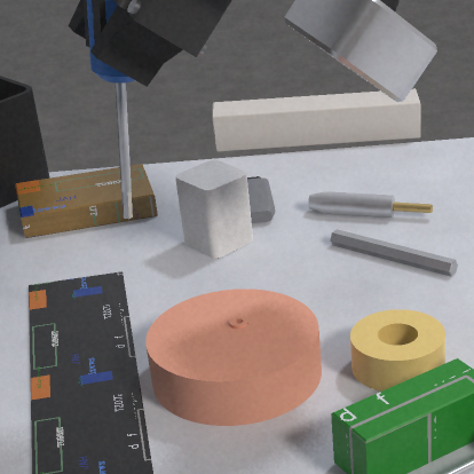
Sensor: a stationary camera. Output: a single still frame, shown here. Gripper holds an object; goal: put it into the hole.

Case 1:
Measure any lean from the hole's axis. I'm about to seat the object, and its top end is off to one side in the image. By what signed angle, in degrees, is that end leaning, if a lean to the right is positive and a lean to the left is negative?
5°

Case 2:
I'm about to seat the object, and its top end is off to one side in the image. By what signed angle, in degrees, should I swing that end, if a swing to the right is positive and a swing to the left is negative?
-5°

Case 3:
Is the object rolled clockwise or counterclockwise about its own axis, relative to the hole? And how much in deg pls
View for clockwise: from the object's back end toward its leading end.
Hard to tell from this view: probably between 12 degrees clockwise and 41 degrees counterclockwise. I'd look again from closer, or from another side.

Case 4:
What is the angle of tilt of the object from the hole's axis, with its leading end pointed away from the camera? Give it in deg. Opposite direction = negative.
-1

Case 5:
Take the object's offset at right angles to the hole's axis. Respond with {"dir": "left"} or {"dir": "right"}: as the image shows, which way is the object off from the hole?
{"dir": "left"}

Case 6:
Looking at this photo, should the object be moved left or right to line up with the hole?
It should be moved right.
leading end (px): [127, 217]
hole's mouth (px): [238, 321]
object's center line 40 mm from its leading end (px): [121, 104]
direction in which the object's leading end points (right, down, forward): [-0.05, 0.84, 0.53]
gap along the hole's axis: 44.7 mm
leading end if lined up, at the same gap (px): [225, 210]
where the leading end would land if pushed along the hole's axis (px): [145, 328]
